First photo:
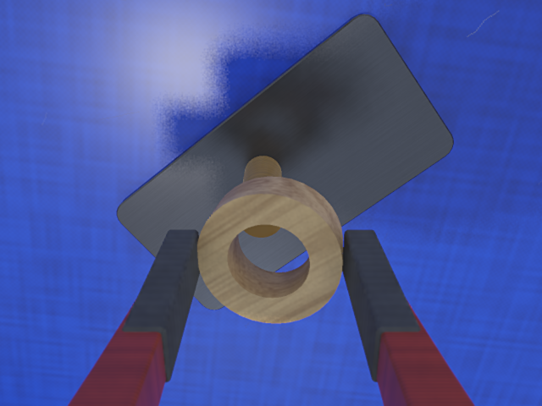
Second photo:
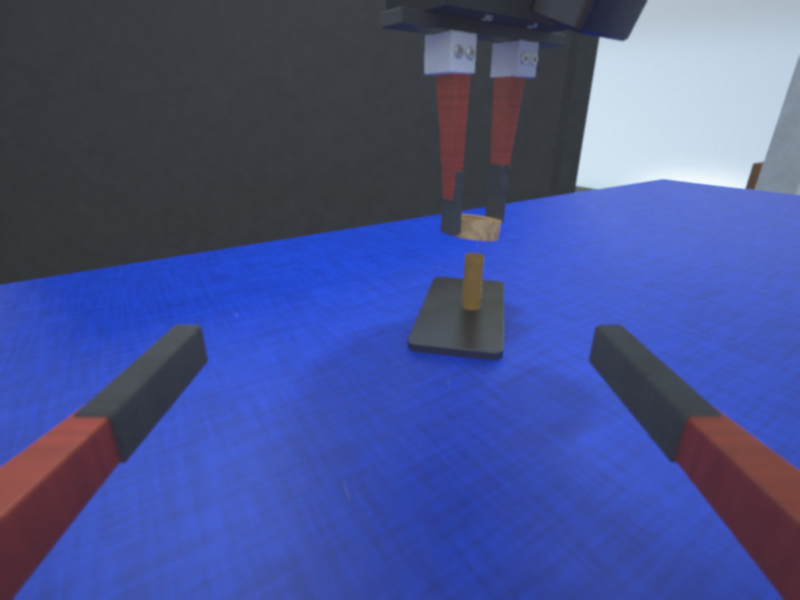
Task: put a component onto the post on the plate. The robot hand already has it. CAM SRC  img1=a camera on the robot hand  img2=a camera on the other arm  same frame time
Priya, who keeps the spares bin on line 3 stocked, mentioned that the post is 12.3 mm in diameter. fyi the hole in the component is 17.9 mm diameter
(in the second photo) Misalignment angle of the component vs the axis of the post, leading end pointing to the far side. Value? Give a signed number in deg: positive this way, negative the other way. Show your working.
If it were straight, the component would be seen about 74° from end-on
It's seen about 81° from end-on
Its tail end leans 81 - 74 = 7° to the far side, so its leading end points to the near side
Final answer: -7
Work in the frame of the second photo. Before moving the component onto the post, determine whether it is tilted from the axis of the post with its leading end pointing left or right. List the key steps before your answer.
Leading end at (471, 235)
10 mm back along its center line: (474, 219)
If it were straight, that would be at (473, 219)
The difference has a component of 1.7 px right
At about 1.69 px/mm, that's 1.7 / 1.69 = 1.0 mm
Its tail end leans asin(1.0 / 10) = 6° that way, so its leading end points left
Final answer: left
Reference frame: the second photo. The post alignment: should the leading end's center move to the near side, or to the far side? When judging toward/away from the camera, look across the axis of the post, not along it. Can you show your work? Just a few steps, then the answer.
The second photo: leading end at (471, 235), post at (474, 255)
The first photo: leading end at (275, 239), post at (260, 216)
Let g be the gap along the axis, d the offset away from the second photo's camera, and s the offset to the right in the second photo
s ≈ -2.3 mm
In the second photo it looks 11.8 mm out along the axis: 0.95 g + 0.31 d = 11.8
In the first photo it looks 3.7 mm across the axis (right is positive): -0.72 d - 0.69 s = 3.7
Solving: g = 13.4 mm, d = -2.9 mm
Final answer: far side
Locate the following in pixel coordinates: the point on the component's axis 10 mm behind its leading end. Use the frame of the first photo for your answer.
(268, 260)
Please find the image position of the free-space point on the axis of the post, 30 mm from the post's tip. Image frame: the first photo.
(257, 276)
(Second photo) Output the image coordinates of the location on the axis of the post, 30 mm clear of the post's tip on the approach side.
(477, 207)
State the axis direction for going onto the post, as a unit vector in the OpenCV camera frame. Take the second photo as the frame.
[0.01, 0.91, 0.41]
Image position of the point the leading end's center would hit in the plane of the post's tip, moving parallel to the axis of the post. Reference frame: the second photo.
(470, 256)
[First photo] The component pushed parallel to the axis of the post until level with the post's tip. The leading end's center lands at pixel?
(275, 216)
